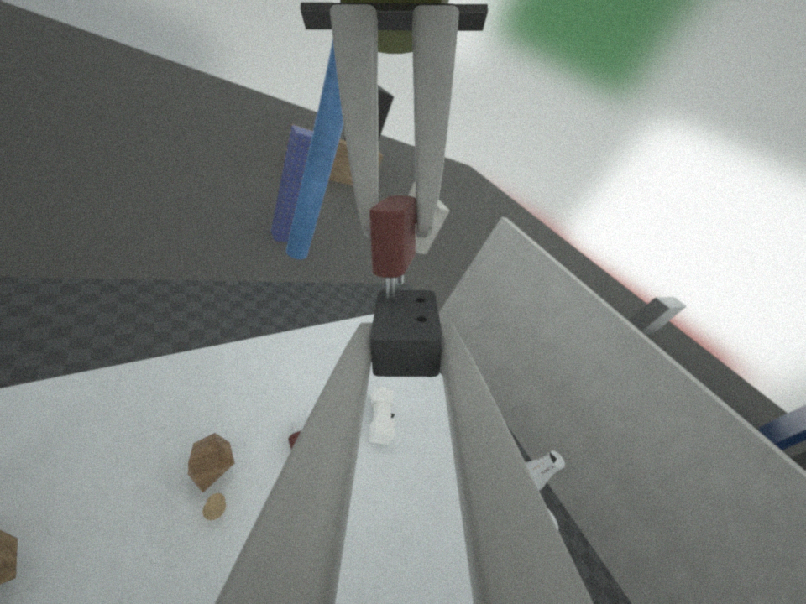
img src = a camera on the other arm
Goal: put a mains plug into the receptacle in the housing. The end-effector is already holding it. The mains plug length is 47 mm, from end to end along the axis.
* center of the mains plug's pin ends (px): [395, 290]
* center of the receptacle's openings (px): [420, 308]
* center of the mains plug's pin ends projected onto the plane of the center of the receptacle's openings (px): [395, 292]

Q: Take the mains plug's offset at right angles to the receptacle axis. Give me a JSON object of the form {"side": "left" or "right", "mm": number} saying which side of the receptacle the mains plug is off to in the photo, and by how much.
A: {"side": "left", "mm": 13}

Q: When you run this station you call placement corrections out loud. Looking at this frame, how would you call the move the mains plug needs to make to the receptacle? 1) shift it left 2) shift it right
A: 2

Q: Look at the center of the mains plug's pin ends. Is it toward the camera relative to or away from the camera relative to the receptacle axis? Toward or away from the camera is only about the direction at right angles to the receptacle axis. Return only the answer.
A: away

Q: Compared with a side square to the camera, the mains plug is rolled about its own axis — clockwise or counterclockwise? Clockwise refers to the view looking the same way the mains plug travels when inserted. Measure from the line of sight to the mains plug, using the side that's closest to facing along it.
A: clockwise

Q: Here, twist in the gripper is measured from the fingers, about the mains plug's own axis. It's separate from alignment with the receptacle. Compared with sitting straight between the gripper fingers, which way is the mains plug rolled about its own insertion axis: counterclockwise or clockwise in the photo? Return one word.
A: clockwise

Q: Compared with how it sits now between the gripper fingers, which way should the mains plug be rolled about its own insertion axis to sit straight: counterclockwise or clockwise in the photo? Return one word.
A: counterclockwise

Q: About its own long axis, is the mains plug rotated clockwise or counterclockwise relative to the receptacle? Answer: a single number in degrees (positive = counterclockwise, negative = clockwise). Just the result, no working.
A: -13

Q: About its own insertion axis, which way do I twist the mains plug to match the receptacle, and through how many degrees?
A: Counterclockwise, through 13 degrees.
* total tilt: 0°
